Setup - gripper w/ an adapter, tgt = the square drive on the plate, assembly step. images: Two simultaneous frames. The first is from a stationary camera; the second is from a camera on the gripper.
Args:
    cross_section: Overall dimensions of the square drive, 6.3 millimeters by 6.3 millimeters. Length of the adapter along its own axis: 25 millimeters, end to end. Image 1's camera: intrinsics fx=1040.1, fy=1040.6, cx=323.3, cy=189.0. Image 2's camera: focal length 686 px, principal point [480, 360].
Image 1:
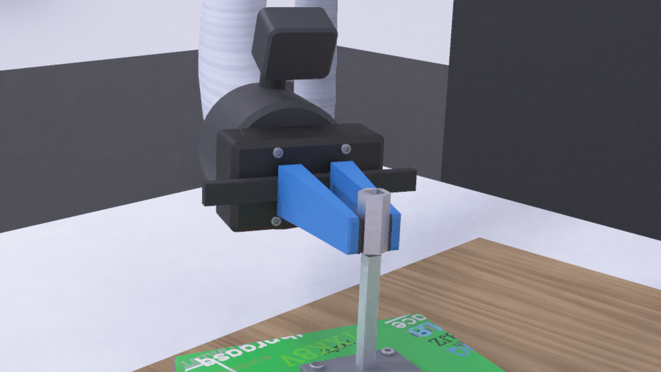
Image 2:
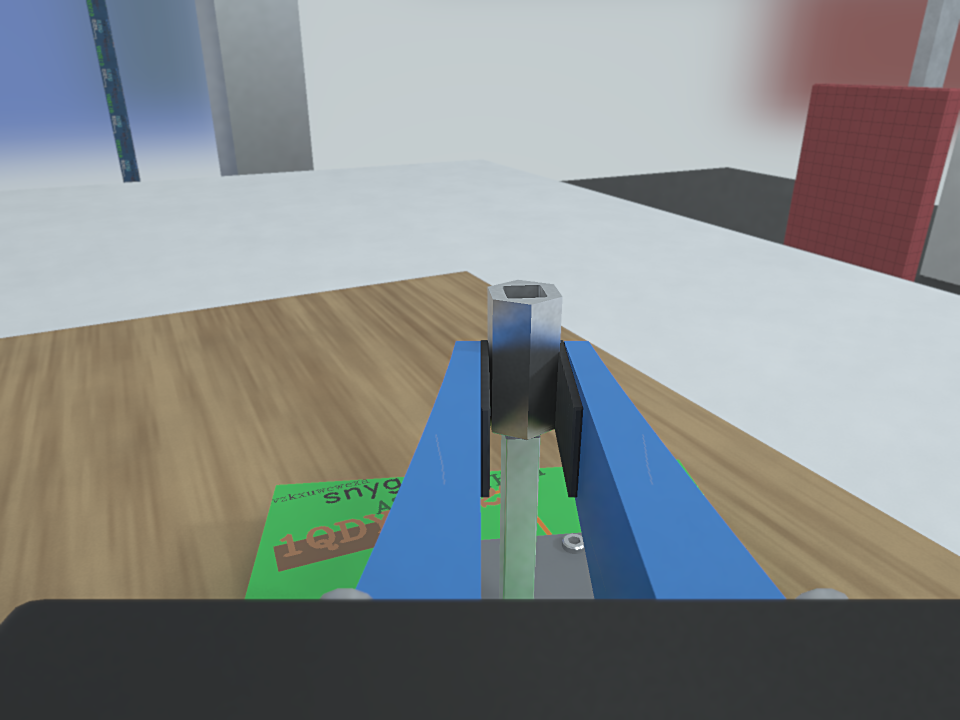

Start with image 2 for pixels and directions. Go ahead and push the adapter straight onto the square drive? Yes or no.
Yes. It's lined up and straight, so push it straight on.
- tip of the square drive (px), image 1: [371, 253]
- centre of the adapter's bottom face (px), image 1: [371, 250]
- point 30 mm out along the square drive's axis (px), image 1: [375, 184]
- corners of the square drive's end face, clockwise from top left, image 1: [360, 252], [374, 250], [381, 255], [368, 257]
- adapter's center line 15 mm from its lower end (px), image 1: [373, 215]
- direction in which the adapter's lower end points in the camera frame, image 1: [-0.04, 0.96, 0.28]
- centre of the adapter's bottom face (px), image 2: [520, 422]
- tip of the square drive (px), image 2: [520, 430]
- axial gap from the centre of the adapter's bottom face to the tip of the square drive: 1.5 mm
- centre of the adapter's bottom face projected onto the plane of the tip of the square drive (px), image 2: [520, 430]
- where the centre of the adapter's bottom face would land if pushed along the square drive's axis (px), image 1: [371, 253]
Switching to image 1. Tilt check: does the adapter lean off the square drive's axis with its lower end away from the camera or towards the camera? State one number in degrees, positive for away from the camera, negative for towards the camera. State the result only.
0
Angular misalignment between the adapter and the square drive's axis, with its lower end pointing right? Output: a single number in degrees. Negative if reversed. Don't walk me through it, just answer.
0
